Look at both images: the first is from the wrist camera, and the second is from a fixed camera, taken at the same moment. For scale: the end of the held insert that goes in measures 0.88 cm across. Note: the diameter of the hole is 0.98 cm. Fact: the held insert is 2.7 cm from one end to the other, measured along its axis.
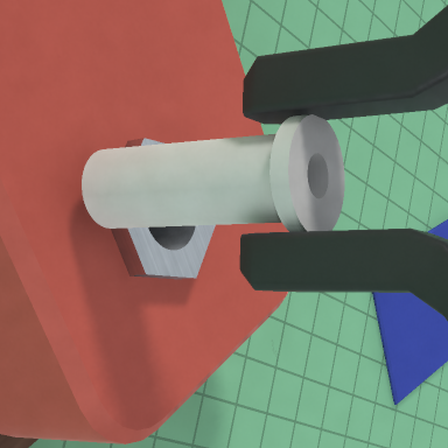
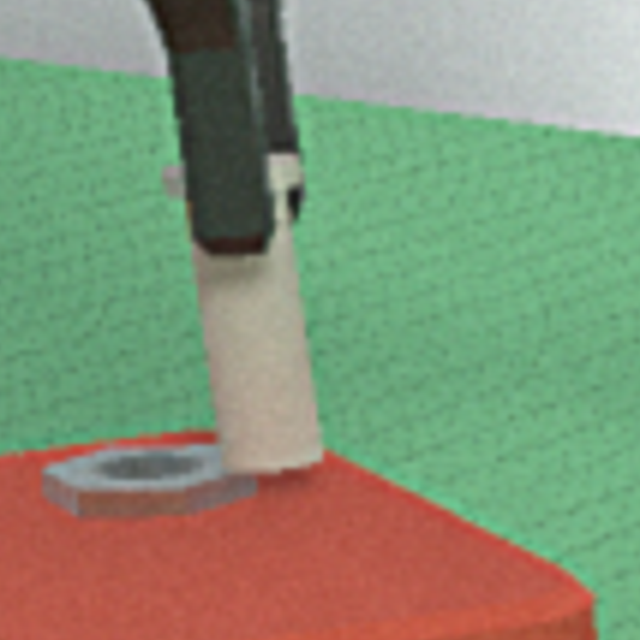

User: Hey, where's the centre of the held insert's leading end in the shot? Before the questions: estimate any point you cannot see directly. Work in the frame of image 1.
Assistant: (108, 189)
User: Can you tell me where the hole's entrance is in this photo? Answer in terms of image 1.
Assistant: (171, 210)
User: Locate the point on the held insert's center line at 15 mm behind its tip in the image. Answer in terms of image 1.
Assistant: (220, 182)
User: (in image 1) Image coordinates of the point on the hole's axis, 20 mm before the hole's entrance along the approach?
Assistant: (309, 193)
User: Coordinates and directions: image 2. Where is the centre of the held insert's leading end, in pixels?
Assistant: (272, 462)
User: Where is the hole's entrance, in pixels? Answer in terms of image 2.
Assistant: (147, 467)
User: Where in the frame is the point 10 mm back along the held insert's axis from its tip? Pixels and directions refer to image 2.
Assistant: (256, 351)
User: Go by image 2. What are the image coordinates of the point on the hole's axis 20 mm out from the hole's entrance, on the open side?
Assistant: (128, 245)
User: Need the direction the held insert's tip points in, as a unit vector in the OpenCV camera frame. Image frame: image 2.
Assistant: [0.07, 0.95, 0.30]
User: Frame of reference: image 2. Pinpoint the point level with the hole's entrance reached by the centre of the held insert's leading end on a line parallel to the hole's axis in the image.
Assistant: (273, 468)
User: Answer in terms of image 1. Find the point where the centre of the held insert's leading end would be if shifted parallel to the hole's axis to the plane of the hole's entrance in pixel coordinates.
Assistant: (105, 189)
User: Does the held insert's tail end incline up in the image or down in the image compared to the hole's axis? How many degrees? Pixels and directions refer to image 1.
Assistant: 3.4° down
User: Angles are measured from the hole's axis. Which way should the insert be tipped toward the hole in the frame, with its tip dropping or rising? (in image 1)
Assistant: dropping
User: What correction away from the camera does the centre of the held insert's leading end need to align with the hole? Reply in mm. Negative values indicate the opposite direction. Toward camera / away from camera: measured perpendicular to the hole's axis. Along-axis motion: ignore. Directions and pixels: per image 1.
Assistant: 10.7
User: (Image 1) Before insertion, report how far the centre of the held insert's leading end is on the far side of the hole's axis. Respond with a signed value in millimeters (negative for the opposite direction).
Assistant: -10.7
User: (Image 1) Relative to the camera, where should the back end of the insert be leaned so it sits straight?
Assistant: Toward the camera
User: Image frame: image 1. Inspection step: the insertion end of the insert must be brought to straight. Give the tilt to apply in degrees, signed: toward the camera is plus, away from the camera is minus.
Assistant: -3.2°
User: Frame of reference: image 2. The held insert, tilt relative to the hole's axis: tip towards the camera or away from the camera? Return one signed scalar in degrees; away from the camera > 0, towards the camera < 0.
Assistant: -3.3
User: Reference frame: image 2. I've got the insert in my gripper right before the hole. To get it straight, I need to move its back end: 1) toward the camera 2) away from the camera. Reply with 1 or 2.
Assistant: 1
